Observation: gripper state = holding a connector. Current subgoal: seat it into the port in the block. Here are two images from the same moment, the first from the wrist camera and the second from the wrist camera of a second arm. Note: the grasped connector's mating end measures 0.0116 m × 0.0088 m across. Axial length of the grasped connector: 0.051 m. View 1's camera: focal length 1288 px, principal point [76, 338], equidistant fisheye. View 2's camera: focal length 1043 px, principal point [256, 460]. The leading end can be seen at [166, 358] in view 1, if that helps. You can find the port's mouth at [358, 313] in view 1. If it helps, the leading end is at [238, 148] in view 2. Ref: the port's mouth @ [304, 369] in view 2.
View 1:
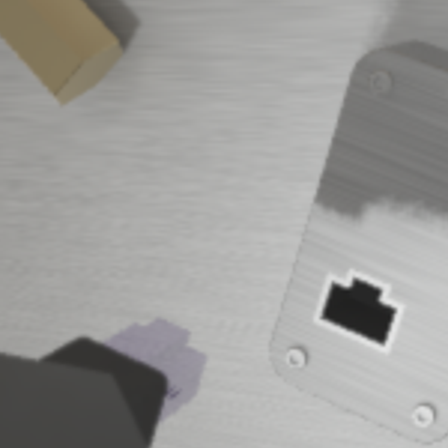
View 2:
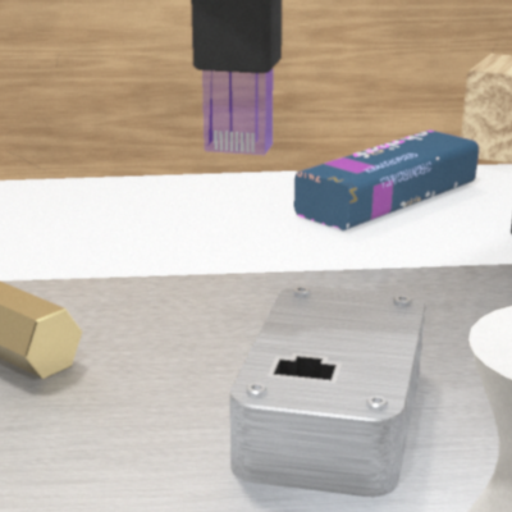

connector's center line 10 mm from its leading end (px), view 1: [132, 381]
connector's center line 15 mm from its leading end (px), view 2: [237, 65]

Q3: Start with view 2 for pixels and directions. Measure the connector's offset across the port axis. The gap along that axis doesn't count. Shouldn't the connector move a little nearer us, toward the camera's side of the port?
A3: Yes
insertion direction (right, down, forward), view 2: [0.00, 0.84, 0.54]
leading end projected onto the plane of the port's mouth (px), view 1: [284, 280]
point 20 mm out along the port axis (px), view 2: [307, 280]

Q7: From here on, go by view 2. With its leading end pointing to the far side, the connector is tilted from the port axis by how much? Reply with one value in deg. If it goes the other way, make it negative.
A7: 0

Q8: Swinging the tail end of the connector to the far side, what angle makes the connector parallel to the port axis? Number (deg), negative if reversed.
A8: 0
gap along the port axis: 45 mm
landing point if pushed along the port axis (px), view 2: [240, 362]
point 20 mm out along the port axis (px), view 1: [317, 348]

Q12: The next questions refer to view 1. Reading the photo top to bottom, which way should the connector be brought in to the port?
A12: Toward the bottom
